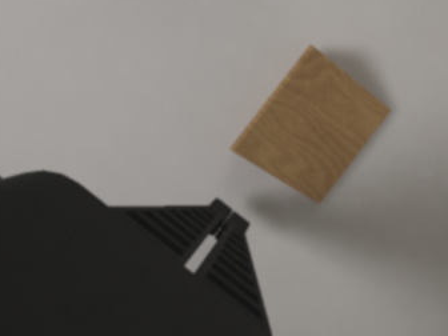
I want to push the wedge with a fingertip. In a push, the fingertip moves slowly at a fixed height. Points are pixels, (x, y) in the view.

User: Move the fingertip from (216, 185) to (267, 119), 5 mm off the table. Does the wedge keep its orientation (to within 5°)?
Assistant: No.
